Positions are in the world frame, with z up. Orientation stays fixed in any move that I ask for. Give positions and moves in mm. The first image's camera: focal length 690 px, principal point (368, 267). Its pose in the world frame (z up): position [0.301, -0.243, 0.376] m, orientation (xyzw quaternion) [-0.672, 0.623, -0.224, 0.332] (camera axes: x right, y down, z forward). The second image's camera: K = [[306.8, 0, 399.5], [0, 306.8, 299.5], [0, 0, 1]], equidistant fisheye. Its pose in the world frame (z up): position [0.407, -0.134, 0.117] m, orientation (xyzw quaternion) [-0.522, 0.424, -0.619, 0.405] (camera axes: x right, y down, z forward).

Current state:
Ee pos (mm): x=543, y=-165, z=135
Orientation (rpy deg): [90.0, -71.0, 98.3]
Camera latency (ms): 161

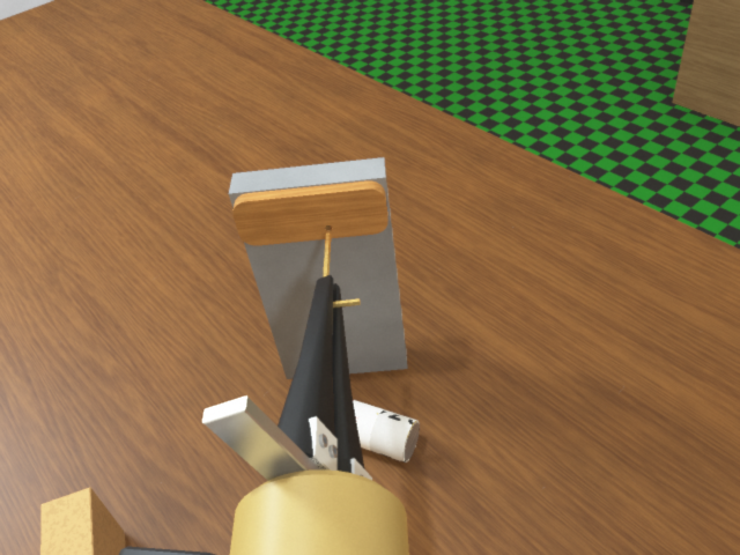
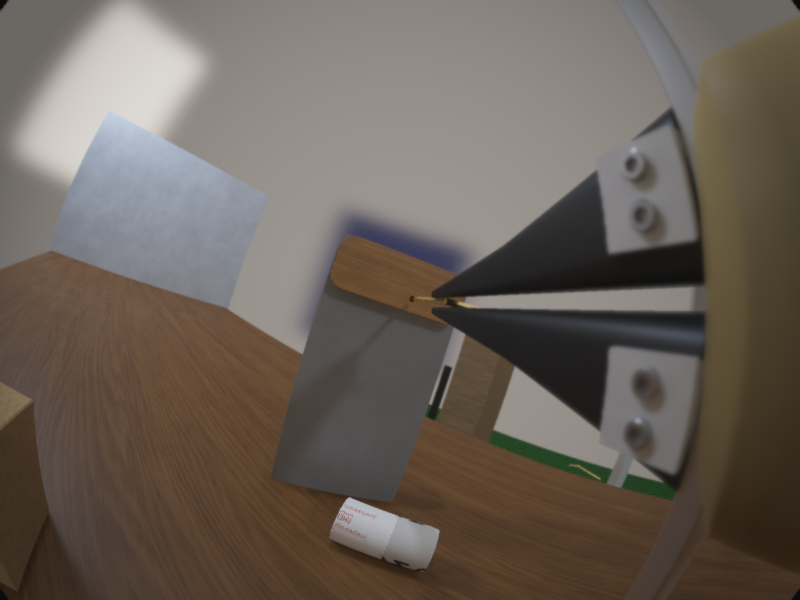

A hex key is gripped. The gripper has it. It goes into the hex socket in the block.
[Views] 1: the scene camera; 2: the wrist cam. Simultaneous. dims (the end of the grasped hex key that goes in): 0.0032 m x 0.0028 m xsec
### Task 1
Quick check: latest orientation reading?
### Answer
[90.0, -71.0, 98.3]

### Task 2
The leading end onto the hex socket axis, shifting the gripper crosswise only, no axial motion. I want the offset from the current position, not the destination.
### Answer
x=0, y=0, z=0

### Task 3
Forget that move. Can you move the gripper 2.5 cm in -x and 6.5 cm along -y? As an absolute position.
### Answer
x=518, y=-230, z=135
